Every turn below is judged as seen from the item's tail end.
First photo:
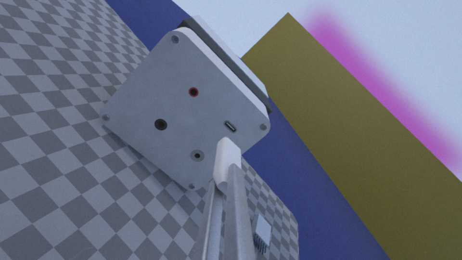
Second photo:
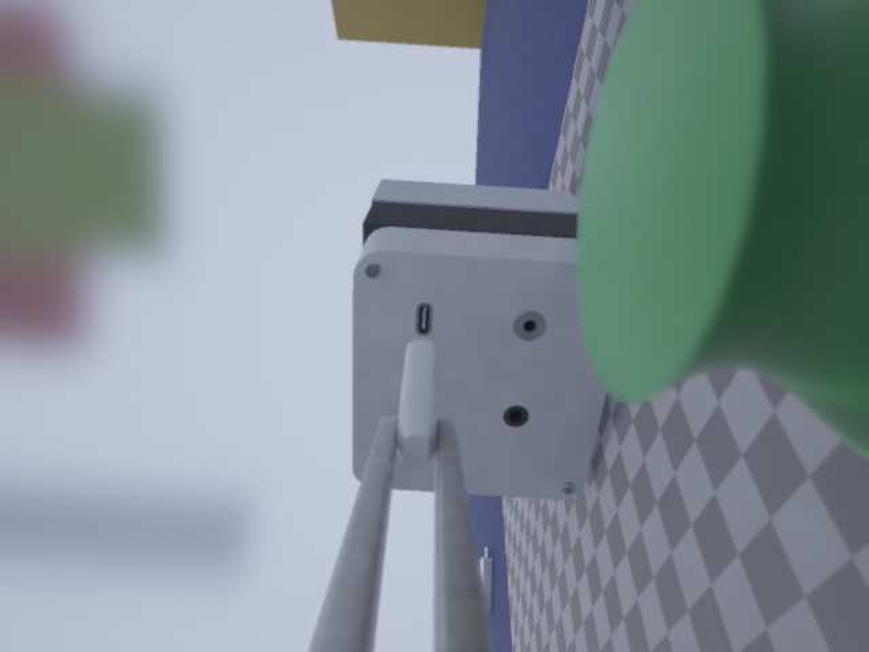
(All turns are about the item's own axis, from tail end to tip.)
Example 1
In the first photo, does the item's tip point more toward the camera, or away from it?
away
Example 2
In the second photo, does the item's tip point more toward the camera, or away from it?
away
